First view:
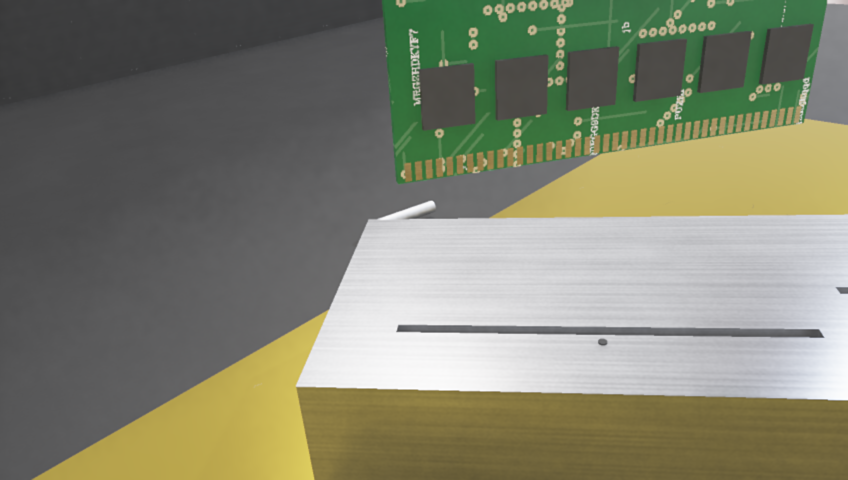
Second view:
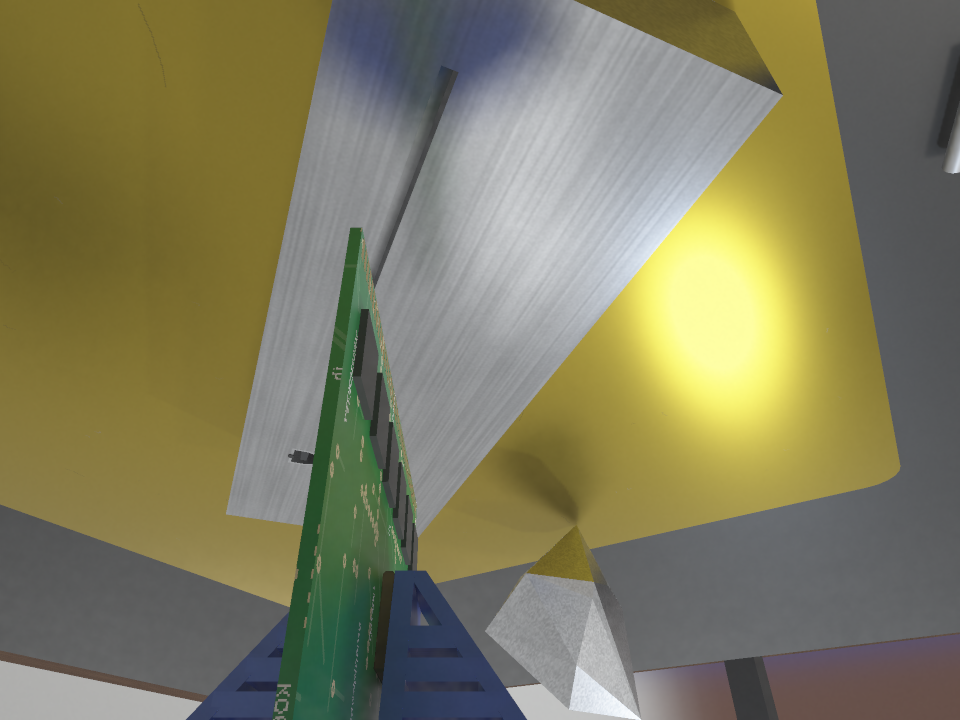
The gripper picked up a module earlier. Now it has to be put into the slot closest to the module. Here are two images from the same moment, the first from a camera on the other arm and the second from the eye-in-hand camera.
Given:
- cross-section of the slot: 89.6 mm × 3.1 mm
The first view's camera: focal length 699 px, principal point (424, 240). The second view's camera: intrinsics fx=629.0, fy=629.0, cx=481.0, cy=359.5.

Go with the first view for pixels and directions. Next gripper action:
Roll the module 22.2° clockwise, as seen from its back end. Move the module 6.4 mm closer to the camera. Then slide it straight in.
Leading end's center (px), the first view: (612, 151)
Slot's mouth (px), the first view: (600, 330)
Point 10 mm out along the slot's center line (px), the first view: (602, 291)
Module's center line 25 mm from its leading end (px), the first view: (621, 21)
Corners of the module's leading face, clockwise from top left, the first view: (407, 180), (789, 122), (795, 124), (409, 183)
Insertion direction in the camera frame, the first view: [0.07, 0.89, 0.46]
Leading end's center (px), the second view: (393, 406)
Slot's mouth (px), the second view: (381, 252)
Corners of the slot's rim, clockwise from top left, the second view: (439, 69), (457, 76), (344, 366), (333, 363)
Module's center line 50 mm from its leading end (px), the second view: (370, 707)
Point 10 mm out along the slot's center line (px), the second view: (376, 284)
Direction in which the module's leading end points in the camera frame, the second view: [-0.02, -0.80, 0.60]
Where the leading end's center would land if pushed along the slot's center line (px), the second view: (407, 264)
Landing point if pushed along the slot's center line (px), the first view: (603, 314)
